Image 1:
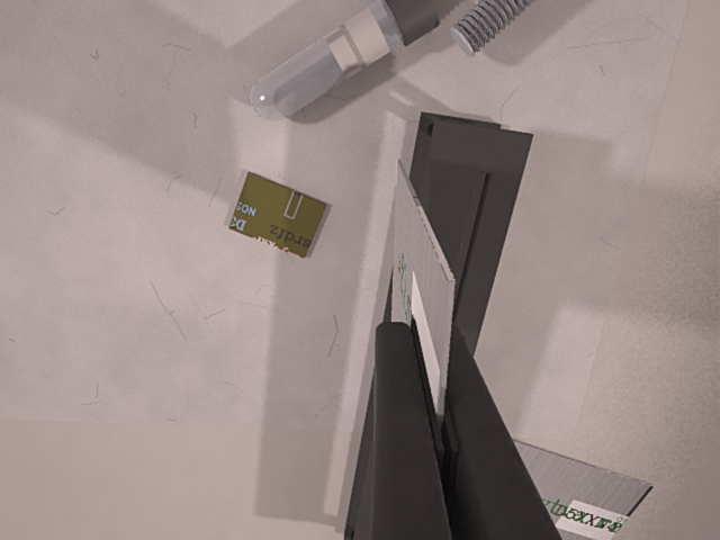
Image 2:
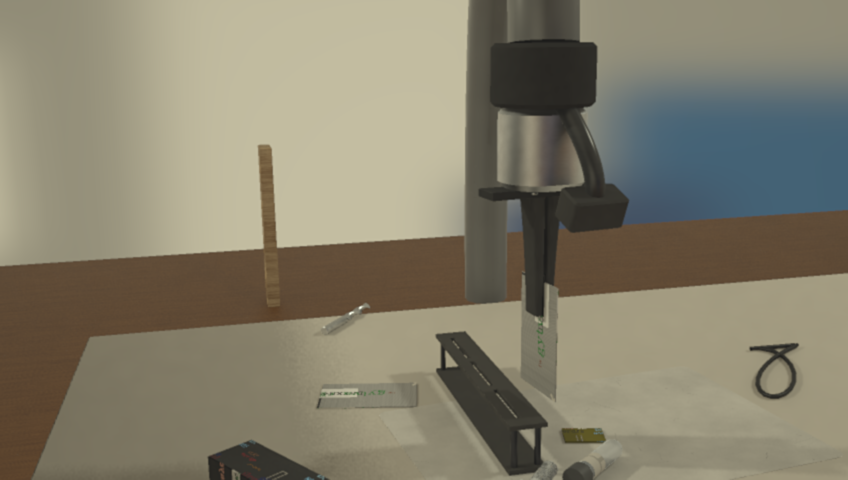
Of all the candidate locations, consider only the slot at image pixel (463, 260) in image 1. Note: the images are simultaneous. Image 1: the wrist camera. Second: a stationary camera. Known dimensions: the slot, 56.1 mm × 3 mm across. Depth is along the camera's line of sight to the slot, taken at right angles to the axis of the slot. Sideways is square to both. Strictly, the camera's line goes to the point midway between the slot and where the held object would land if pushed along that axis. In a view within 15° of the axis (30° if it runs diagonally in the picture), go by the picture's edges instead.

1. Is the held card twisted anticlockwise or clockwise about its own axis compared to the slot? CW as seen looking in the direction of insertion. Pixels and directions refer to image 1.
anticlockwise
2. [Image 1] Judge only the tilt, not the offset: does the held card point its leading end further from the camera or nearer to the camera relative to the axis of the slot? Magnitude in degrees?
0°
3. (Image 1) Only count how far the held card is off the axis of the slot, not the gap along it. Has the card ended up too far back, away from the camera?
No
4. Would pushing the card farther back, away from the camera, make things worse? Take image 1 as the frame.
No
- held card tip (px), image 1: (395, 250)
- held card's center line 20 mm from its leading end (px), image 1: (399, 276)
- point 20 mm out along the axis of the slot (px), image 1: (478, 285)
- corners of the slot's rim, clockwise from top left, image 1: (479, 173), (489, 174), (450, 336), (441, 335)
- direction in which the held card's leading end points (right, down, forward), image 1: [0.01, -0.37, 0.93]
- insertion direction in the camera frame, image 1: [0.00, -0.37, 0.93]
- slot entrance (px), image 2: (506, 402)
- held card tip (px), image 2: (537, 389)
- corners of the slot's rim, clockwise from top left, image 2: (493, 389), (496, 388), (520, 417), (516, 417)
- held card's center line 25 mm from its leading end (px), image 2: (538, 358)
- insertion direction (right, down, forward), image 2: [0.02, 0.98, 0.22]
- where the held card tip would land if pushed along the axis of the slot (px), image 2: (537, 401)
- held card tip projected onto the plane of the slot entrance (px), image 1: (393, 240)
